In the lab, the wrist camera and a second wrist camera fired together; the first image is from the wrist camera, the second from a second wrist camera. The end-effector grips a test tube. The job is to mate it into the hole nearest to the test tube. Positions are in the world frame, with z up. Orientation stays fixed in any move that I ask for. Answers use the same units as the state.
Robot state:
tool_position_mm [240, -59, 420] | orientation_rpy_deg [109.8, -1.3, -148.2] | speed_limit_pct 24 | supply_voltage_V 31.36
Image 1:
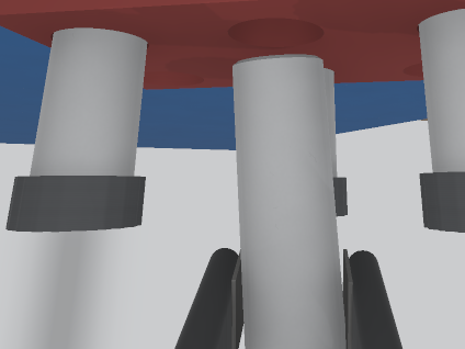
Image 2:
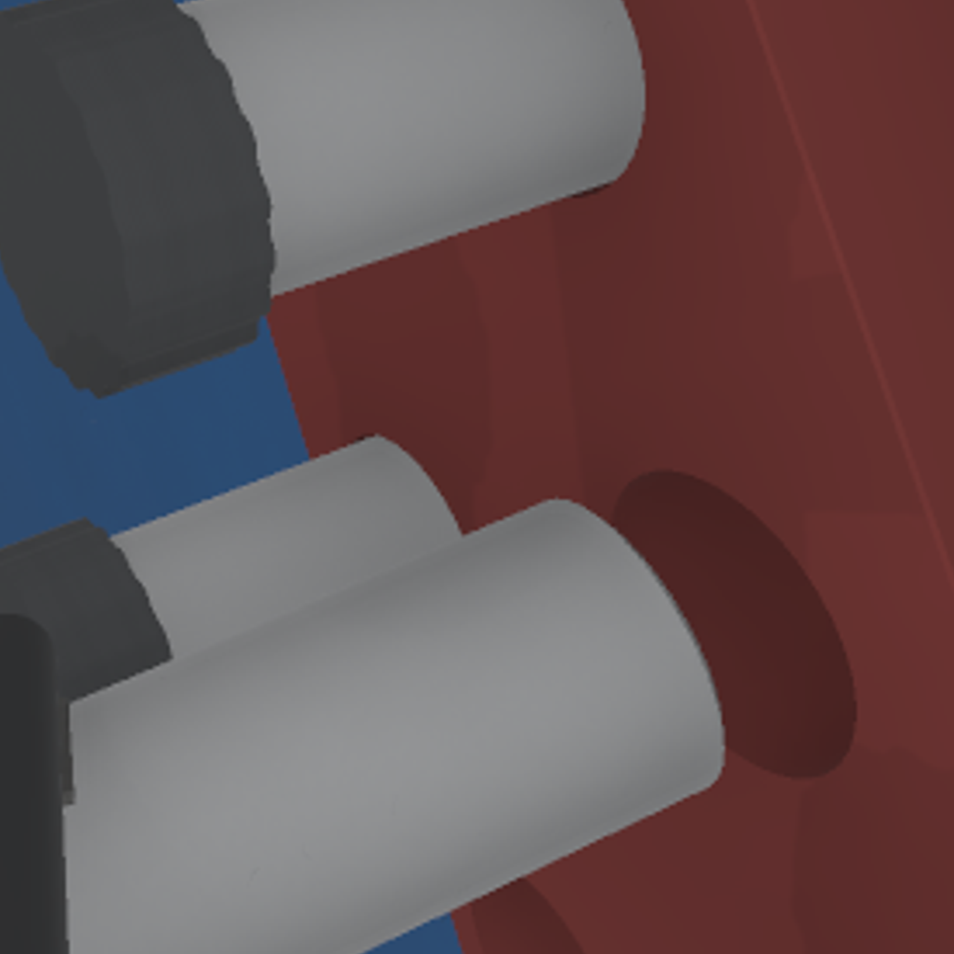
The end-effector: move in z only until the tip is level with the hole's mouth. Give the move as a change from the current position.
[0, 0, -7]
